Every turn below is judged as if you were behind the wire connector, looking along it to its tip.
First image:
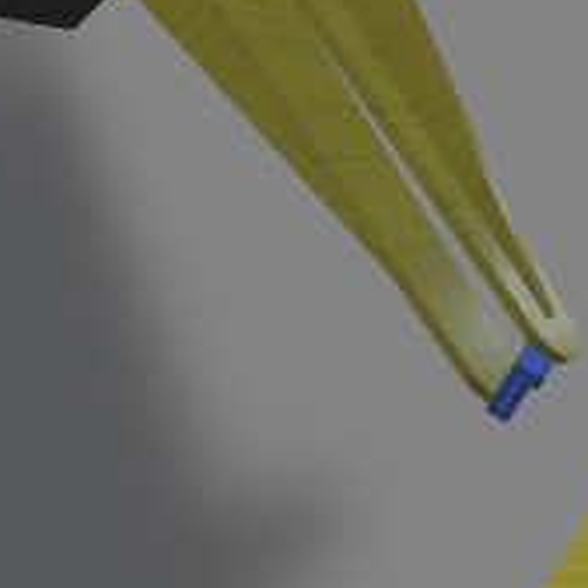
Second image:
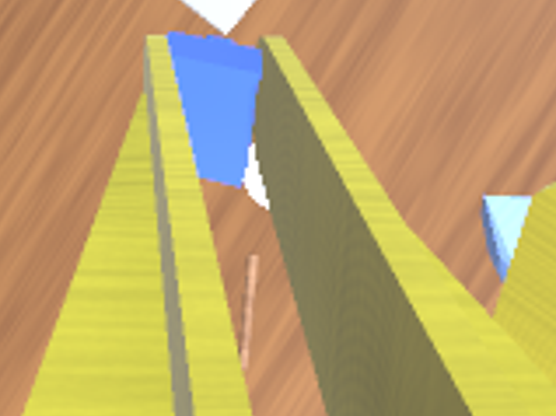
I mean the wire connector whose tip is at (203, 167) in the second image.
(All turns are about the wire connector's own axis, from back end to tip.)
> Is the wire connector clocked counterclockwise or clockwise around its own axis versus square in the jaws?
Clockwise
